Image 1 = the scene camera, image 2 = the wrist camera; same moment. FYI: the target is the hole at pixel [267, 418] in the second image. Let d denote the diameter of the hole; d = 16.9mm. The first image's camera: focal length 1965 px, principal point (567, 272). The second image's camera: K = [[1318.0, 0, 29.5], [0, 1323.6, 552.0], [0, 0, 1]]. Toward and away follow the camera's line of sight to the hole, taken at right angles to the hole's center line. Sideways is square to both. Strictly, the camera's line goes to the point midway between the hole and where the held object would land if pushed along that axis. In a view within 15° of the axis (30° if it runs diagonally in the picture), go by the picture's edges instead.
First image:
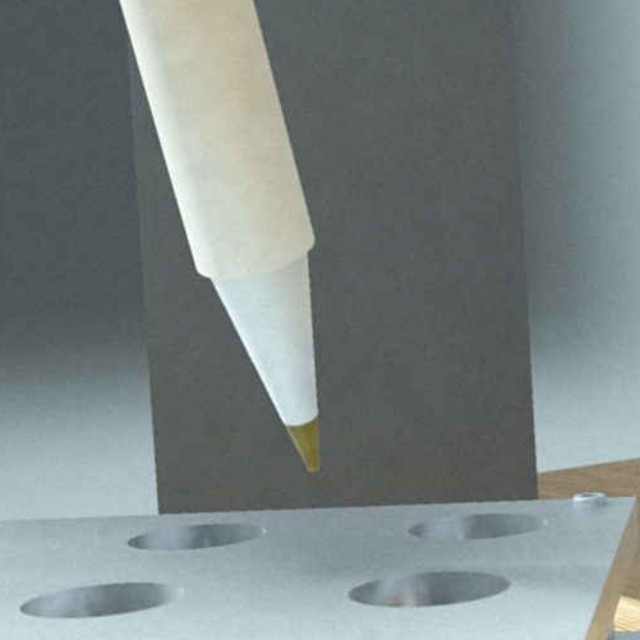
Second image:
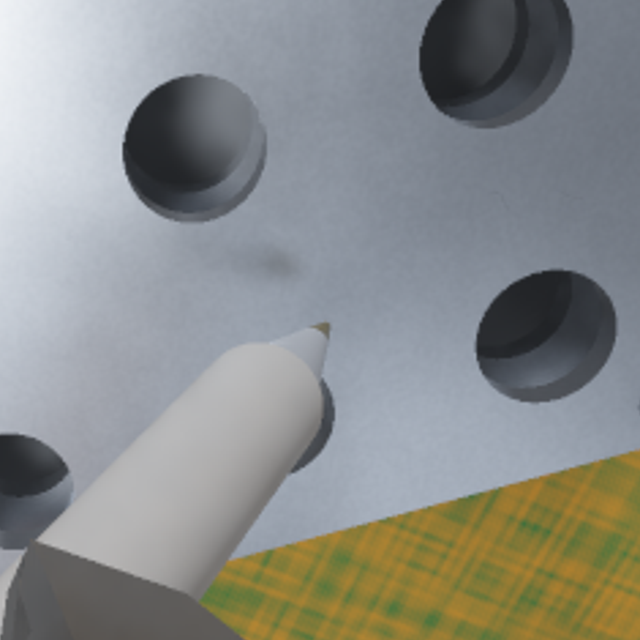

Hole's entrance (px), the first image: (429, 588)
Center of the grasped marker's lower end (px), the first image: (314, 468)
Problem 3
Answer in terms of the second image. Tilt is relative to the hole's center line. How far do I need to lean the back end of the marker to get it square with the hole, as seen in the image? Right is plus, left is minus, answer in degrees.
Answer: 20.5°
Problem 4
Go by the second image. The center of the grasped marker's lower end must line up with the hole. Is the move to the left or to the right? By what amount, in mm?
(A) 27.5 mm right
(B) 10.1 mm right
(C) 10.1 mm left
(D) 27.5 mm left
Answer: C
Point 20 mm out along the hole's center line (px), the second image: (286, 480)
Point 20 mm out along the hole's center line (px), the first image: (418, 396)
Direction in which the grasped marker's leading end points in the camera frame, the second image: [0.42, -0.43, 0.80]
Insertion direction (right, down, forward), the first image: [0.05, 1.00, 0.05]
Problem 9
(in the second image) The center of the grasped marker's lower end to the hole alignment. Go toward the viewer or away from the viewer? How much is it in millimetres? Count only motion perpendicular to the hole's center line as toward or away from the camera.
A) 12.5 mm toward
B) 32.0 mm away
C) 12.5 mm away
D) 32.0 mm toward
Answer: C
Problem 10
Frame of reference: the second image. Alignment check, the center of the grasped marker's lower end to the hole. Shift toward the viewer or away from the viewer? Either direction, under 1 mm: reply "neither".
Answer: Away
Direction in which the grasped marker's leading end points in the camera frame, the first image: [0.18, 0.90, 0.40]
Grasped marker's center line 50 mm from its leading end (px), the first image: (195, 30)
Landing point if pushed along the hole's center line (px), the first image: (321, 575)
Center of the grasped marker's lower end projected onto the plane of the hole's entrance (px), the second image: (311, 299)
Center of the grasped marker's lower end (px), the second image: (325, 327)
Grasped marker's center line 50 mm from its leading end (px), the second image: (179, 500)
